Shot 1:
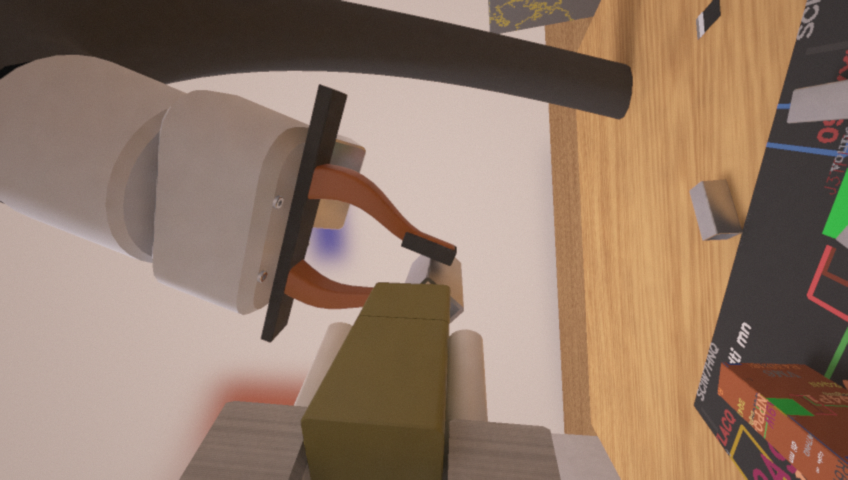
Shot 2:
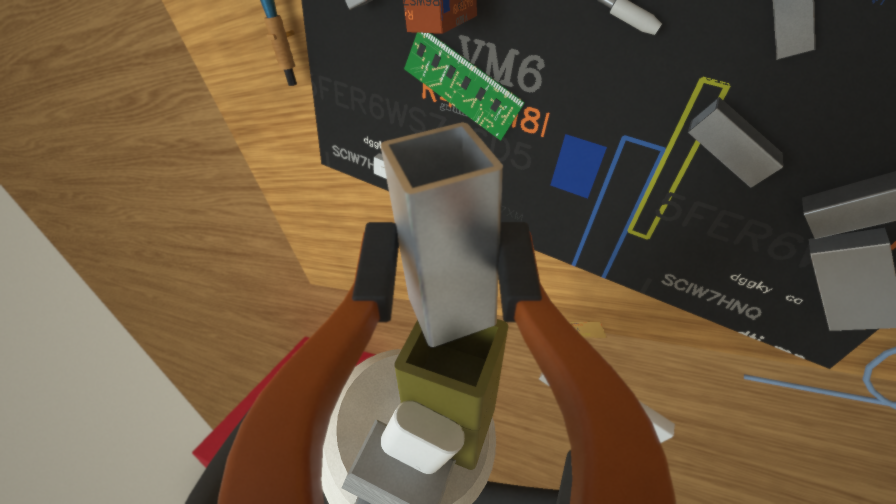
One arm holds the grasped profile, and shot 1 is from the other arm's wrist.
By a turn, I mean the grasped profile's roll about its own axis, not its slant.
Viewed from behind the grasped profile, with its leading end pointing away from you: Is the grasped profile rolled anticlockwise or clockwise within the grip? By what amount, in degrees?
21° anticlockwise
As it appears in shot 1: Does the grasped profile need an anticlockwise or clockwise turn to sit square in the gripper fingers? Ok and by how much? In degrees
21° anticlockwise
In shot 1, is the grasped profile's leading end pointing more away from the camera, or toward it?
Toward
